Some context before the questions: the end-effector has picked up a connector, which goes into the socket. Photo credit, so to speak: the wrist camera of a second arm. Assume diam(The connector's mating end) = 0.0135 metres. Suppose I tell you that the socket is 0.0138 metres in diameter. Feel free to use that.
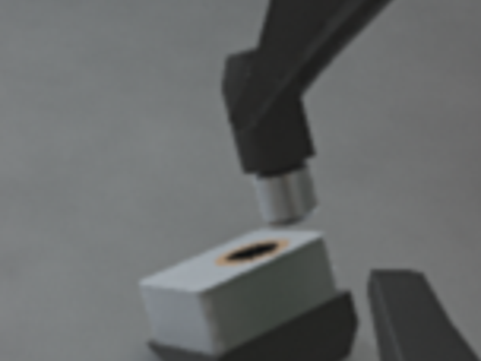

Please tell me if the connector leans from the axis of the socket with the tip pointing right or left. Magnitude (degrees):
1 deg left

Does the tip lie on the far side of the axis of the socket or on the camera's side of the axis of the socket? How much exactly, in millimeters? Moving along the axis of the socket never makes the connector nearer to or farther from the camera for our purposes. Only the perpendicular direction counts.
Can't tell exactly from this view: probably between 23.0 mm to the camera's side and 9.0 mm to the camera's side. A closer look or another angle would help.
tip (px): [293, 220]
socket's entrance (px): [252, 252]
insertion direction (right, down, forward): [0.28, 0.96, 0.08]
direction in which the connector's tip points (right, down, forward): [0.26, 0.96, 0.08]
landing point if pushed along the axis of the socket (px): [302, 252]
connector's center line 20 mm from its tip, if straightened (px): [271, 138]
